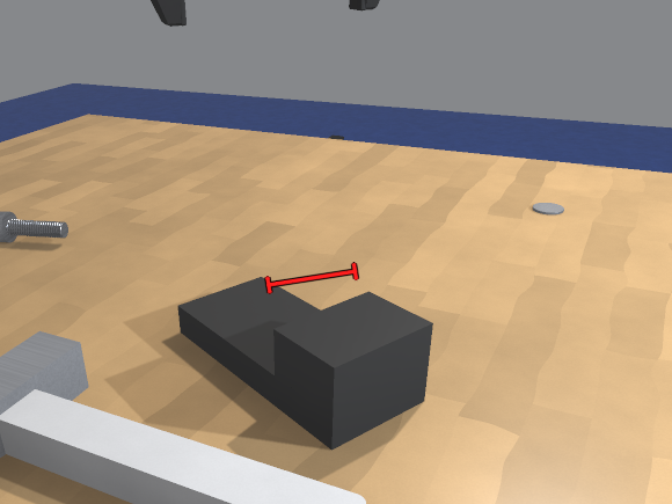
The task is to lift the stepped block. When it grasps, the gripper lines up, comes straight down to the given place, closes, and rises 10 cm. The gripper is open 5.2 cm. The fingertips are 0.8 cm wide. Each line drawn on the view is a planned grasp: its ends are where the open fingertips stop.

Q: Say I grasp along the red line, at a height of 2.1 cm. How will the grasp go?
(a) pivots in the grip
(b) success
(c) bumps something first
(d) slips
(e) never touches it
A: e
